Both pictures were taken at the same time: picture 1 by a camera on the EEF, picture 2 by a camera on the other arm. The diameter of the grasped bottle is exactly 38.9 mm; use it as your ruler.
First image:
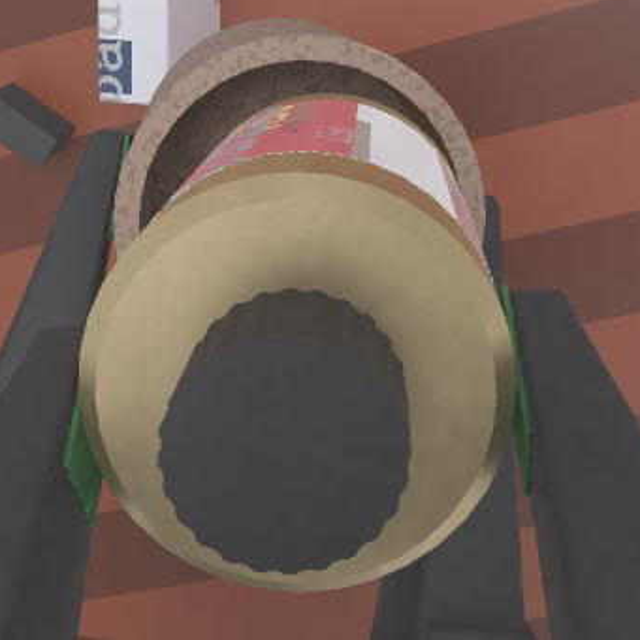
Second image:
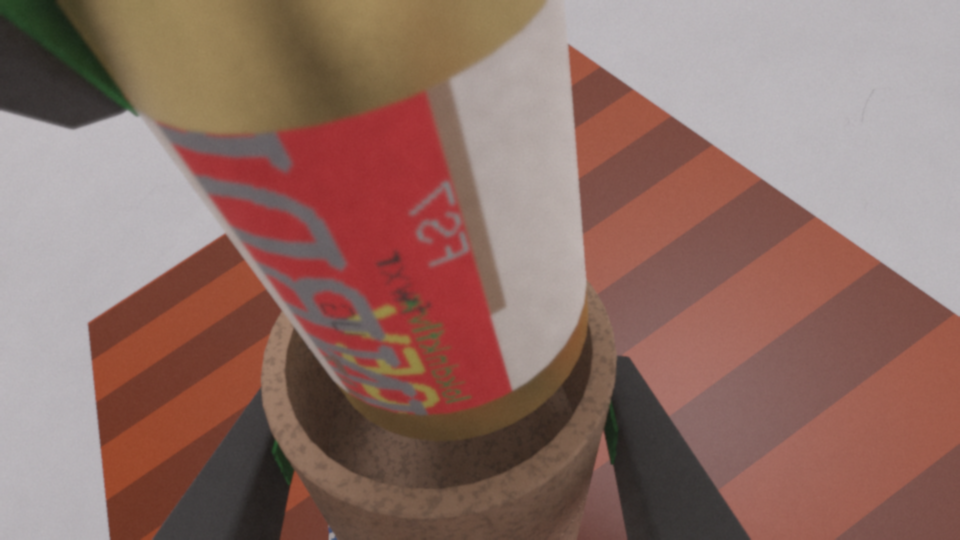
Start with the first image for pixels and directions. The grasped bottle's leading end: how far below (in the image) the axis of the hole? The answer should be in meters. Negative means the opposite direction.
0.000

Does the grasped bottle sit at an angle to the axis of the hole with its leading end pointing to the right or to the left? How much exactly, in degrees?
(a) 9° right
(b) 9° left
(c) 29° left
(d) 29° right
a

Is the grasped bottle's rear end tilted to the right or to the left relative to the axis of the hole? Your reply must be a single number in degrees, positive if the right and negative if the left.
-9

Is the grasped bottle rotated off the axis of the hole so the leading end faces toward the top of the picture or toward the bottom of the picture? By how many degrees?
0°

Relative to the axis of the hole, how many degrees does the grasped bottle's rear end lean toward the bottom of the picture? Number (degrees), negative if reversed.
0
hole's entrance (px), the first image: (304, 221)
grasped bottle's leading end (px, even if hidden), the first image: (328, 226)
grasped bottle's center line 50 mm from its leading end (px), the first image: (306, 342)
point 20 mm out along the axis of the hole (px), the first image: (317, 255)
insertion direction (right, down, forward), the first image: [-0.15, -0.13, 0.98]
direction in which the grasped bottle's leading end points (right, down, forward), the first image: [0.00, -0.14, 0.99]
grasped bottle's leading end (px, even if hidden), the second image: (459, 325)
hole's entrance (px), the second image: (439, 339)
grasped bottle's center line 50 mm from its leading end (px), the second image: (343, 8)
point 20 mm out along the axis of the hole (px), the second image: (426, 248)
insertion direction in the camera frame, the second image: [0.03, 0.68, 0.73]
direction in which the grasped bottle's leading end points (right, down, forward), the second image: [0.17, 0.64, 0.75]
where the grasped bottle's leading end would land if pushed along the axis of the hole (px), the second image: (460, 335)
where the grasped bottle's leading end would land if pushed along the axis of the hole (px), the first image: (326, 222)
